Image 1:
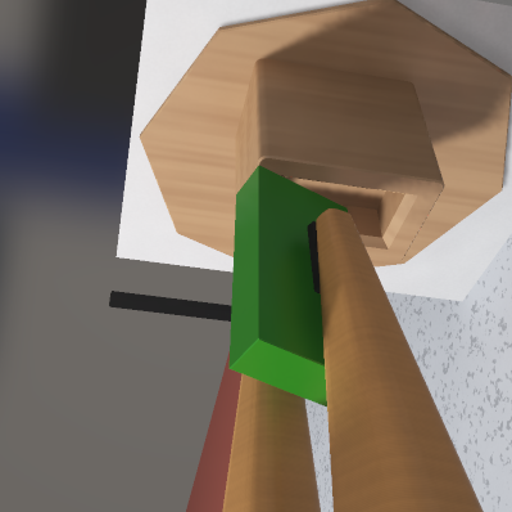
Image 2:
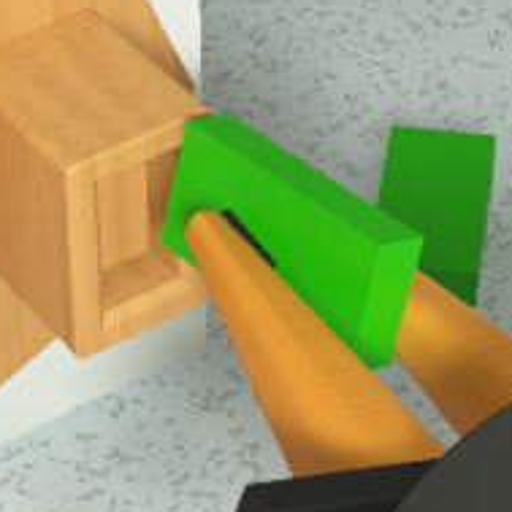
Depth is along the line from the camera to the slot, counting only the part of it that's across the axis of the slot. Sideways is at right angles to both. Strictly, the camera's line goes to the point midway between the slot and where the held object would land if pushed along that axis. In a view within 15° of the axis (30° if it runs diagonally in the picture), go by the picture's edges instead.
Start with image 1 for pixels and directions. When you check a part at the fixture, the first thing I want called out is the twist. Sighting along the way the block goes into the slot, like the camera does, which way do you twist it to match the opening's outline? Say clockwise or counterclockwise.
counterclockwise
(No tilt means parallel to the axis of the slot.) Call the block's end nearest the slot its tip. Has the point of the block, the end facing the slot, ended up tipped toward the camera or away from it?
Away from it
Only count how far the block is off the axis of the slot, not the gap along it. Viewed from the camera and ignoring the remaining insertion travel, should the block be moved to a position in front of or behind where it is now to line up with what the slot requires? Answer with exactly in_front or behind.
behind
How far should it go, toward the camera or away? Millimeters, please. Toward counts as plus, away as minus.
-10.0 mm
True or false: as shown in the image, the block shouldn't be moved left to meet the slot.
True
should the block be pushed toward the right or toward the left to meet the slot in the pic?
toward the right
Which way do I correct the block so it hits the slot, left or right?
right
